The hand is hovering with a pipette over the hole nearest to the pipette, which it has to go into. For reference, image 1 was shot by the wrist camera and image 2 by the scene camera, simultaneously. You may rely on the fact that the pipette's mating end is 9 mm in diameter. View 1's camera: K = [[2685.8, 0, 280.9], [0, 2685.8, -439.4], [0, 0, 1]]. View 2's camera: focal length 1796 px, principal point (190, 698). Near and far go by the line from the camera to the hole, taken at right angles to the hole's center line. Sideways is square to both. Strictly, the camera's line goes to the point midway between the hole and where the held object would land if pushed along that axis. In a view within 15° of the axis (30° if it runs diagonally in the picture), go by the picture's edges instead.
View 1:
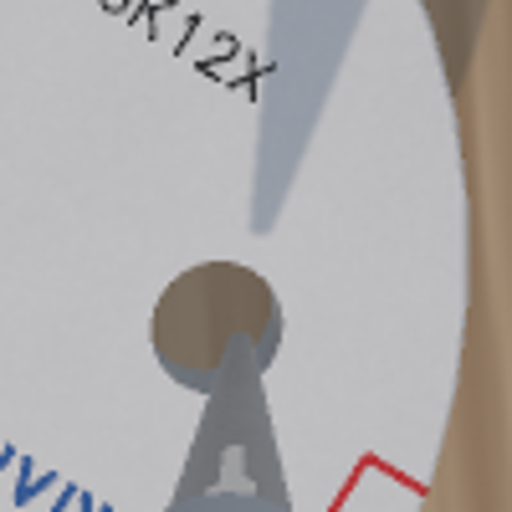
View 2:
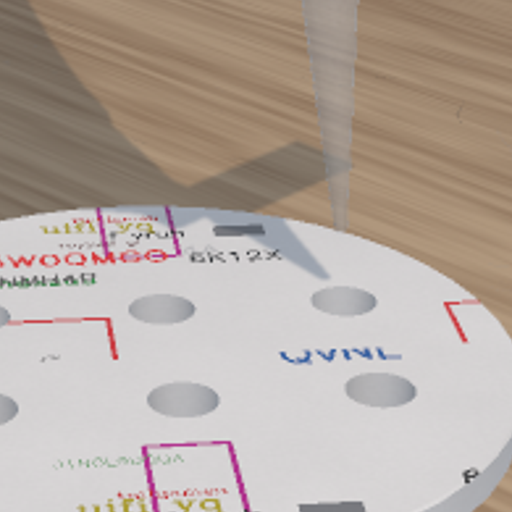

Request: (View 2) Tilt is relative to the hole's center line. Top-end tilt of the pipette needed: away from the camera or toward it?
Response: The top end needs tilting 7° away from the camera.

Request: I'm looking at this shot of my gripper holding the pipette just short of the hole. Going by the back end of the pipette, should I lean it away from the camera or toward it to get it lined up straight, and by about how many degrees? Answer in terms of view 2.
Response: Away from the camera, 7°

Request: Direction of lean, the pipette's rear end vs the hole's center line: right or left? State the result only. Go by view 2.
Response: left

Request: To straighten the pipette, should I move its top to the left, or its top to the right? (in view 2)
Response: Top to the right

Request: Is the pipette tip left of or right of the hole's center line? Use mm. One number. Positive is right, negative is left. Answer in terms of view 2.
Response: -1.1

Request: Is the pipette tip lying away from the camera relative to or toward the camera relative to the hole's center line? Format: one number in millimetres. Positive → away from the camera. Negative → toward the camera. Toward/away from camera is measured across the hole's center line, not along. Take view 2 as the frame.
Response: 1.5

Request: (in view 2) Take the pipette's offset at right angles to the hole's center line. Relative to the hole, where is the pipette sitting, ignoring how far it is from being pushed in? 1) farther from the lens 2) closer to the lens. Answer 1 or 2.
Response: 1
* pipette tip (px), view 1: (240, 345)
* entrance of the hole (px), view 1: (217, 327)
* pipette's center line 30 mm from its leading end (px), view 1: (231, 505)
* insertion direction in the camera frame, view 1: [-0.15, -0.01, 0.99]
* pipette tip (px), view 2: (340, 229)
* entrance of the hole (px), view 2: (343, 301)
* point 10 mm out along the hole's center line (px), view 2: (348, 236)
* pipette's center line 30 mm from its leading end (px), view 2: (331, 26)
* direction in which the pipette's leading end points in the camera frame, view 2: [0.10, 0.71, 0.70]
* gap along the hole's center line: 10.4 mm
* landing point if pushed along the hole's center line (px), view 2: (336, 296)
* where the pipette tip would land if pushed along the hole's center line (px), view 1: (220, 302)
